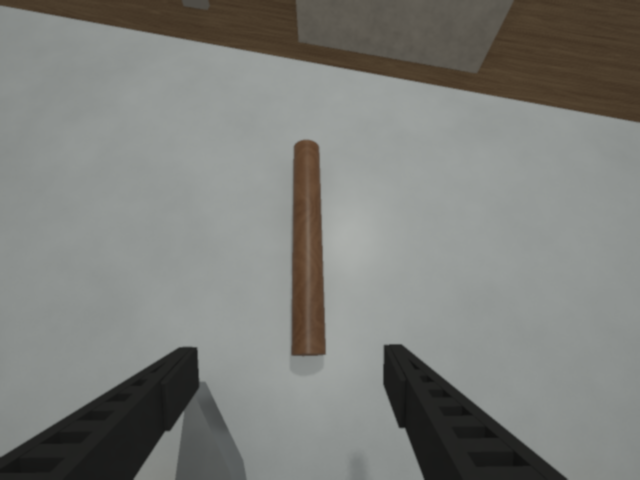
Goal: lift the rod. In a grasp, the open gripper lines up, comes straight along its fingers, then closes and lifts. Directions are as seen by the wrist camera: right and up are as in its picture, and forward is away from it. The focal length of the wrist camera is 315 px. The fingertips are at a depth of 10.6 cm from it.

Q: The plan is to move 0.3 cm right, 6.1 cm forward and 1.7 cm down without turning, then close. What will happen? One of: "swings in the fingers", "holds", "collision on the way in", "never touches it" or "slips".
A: holds

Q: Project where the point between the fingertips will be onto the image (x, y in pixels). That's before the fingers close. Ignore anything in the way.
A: [307, 352]

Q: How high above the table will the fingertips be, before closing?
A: 0.8 cm
